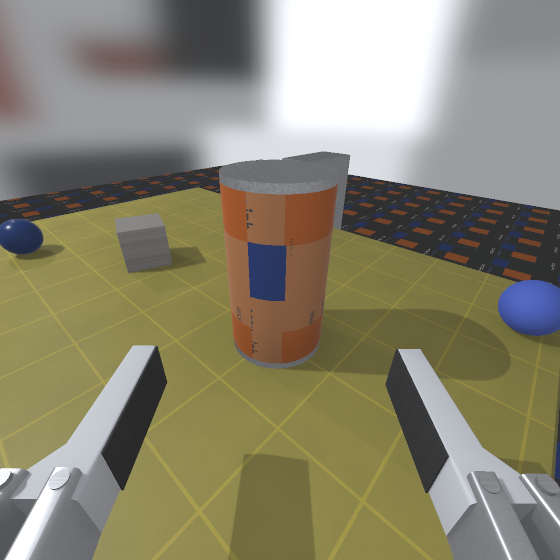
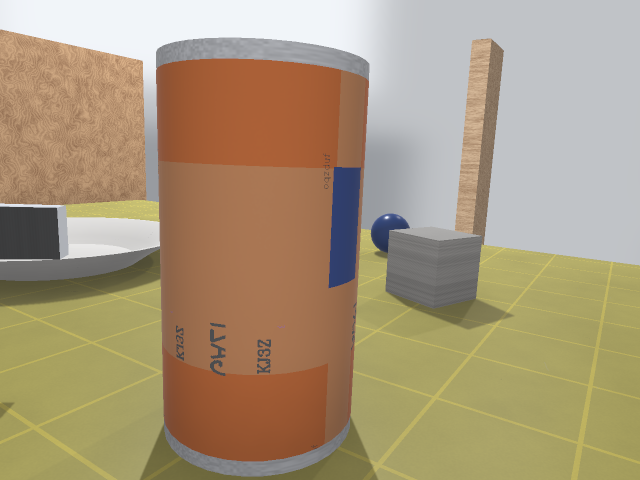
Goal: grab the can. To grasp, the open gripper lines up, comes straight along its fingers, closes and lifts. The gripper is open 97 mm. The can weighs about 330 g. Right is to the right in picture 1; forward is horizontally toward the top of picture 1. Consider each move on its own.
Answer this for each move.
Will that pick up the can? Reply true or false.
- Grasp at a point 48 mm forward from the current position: false
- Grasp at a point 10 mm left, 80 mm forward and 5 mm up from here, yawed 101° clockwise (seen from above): true
